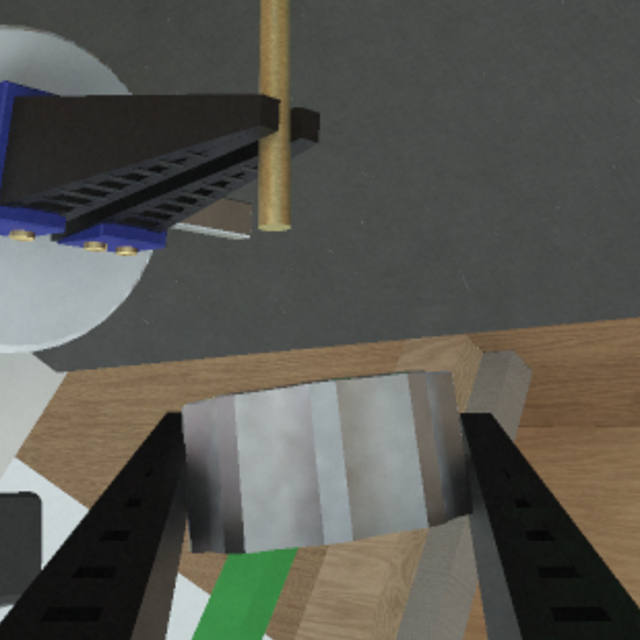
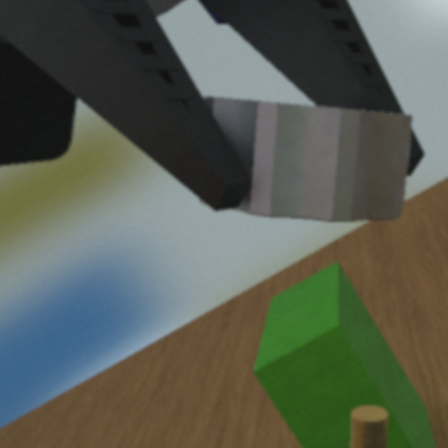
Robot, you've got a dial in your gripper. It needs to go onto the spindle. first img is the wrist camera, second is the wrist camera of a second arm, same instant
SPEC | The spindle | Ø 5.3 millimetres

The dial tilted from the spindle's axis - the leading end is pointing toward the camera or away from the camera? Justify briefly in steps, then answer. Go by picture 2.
If it were straight, the dial would be seen about 79° from end-on
It's seen about 83° from end-on
Its back end leans 83 - 79 = 4° away from the camera, so its leading end points toward the camera
Final answer: Toward
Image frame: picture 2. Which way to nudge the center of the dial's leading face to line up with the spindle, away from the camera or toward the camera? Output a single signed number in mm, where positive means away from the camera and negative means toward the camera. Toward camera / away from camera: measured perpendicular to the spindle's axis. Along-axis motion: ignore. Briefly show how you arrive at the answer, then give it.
Picture 2: leading end at [301, 205], spindle at [369, 413]
Picture 1: leading end at [318, 389], spindle at [274, 227]
Let g be the gap along the axis, d the offset away from picture 2's camera, and s the offset to the right in picture 2
s ≈ -11.1 mm
In picture 2 it looks 32.9 mm out along the axis: 0.9 g + 0.43 d + 0.02 s = 32.9
In picture 1 it looks 5.6 mm across the axis (right is positive): 0.65 d + 0.76 s = 5.6
Solving: g = 26.5 mm, d = 21.6 mm
Final answer: -21.6
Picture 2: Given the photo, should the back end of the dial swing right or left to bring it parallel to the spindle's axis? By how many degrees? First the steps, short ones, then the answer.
Leading end at [301, 205]
10 mm back along its center line: [306, 144]
If it were straight, that would be at [302, 145]
The difference has a component of 4.1 px right
At about 6.16 px/mm, that's 4.1 / 6.16 = 0.7 mm
Its back end leans asin(0.7 / 10) = 4° that way, so its leading end points left
Final answer: Left, 4 deg
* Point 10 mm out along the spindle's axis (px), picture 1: [274, 290]
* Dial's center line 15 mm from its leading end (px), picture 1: [332, 517]
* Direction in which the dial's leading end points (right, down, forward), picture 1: [-0.12, -0.92, 0.36]
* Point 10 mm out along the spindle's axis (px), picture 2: [371, 348]
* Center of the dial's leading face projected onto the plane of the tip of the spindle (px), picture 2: [299, 356]
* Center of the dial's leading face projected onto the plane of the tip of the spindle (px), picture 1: [315, 189]
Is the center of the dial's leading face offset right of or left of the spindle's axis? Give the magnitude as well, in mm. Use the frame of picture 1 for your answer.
Right, 6.1 mm
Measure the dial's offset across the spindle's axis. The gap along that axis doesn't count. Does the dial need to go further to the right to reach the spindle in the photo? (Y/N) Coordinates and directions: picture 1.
N
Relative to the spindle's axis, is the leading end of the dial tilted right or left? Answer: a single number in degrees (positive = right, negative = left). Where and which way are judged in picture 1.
-5
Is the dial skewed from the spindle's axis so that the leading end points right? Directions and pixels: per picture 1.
No
